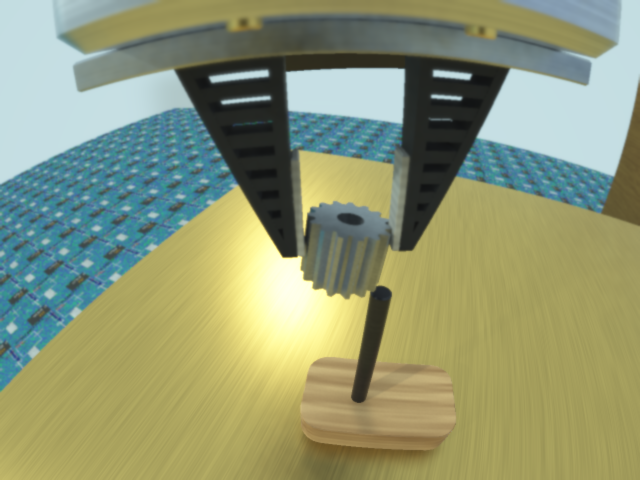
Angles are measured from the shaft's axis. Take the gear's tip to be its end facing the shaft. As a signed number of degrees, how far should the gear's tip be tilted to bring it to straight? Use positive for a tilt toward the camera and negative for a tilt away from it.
-5.1°
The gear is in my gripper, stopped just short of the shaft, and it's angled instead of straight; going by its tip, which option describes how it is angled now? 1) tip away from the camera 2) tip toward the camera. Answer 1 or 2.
2
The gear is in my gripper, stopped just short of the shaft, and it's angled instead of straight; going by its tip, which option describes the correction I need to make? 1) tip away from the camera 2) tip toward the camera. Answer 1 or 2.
1
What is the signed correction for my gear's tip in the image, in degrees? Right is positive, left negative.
5.6°
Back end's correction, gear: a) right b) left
b
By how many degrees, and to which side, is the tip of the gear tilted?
5.6° to the left
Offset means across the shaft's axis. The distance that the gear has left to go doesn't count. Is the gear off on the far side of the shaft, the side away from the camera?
No
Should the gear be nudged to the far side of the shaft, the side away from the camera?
Yes
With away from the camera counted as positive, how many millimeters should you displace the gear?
5.3 mm
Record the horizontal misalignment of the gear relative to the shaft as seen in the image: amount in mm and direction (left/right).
12.6 mm left
